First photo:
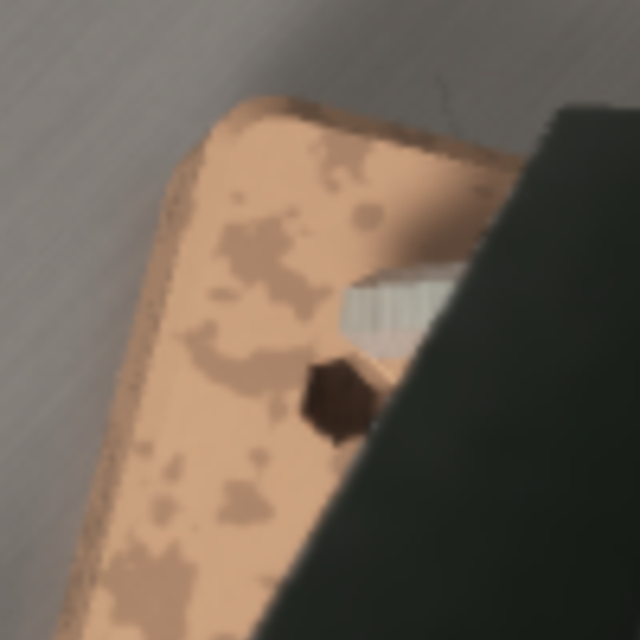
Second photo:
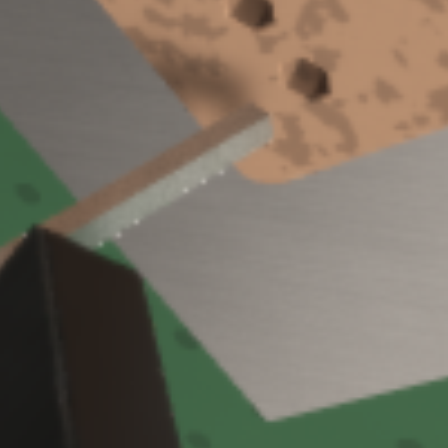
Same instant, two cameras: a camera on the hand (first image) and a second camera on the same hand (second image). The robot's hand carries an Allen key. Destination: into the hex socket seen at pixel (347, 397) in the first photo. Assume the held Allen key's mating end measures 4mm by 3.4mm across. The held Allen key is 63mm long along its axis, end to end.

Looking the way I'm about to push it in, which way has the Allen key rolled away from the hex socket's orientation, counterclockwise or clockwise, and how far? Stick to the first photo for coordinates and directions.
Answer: Counterclockwise, 11°.
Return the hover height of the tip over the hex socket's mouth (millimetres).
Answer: 3 mm
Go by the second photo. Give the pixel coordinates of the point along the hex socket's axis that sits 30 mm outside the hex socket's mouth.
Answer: (151, 346)
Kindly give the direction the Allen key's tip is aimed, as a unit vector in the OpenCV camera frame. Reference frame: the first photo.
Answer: [-0.66, 0.05, 0.75]
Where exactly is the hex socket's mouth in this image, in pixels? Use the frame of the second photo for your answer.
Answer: (304, 80)
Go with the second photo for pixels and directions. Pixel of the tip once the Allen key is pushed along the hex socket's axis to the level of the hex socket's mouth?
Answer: (273, 95)
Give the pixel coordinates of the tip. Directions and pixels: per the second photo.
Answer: (256, 123)
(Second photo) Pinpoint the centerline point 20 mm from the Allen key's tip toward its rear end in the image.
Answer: (94, 220)
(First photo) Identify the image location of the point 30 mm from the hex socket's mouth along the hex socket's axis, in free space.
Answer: (465, 357)
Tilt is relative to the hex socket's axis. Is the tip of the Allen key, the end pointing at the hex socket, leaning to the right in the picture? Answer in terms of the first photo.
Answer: No
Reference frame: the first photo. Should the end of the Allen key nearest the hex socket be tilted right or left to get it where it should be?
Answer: right
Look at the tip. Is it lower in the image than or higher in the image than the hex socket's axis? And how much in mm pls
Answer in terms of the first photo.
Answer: higher, 4 mm
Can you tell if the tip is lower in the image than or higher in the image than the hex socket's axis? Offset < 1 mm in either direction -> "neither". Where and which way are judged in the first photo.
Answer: higher
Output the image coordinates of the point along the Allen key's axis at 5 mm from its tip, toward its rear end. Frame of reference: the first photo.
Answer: (429, 310)
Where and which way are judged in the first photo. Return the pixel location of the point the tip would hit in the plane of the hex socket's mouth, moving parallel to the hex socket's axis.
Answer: (360, 319)
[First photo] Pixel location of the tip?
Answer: (372, 314)
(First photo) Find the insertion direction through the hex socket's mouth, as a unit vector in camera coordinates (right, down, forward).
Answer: [-0.35, 0.09, 0.93]
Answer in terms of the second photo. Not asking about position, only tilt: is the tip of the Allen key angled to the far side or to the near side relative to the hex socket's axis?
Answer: far side
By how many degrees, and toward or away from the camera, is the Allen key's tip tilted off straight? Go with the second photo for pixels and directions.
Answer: 8 degrees, away from the camera.
